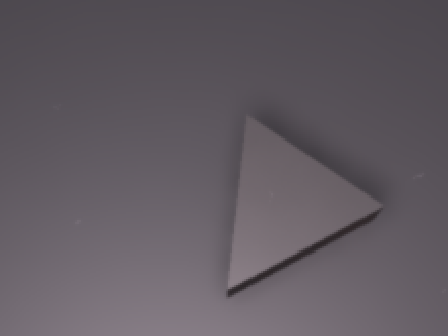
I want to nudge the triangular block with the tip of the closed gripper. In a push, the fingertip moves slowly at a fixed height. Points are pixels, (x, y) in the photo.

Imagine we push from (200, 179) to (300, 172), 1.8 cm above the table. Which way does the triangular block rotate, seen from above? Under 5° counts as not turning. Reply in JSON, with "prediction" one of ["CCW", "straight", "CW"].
{"prediction": "CW"}
